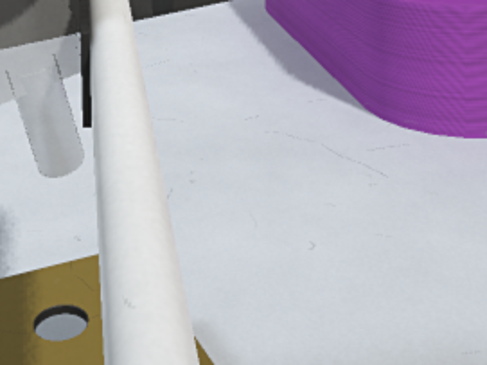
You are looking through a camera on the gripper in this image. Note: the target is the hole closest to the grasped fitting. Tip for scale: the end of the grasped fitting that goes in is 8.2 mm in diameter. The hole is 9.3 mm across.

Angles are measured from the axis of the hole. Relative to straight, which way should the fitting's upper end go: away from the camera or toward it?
Its upper end should go away from the camera.
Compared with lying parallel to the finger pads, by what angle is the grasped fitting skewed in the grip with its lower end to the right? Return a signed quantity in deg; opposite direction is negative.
13
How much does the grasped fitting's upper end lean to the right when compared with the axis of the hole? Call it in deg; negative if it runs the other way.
-12
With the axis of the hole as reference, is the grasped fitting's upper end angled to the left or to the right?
left
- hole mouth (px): [60, 321]
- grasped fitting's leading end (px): [61, 162]
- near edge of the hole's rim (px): [61, 339]
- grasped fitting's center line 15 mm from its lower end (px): [37, 86]
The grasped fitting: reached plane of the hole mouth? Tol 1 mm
no
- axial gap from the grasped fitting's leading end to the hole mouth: 29 mm
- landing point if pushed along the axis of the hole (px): [72, 320]
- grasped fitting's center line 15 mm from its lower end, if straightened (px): [55, 76]
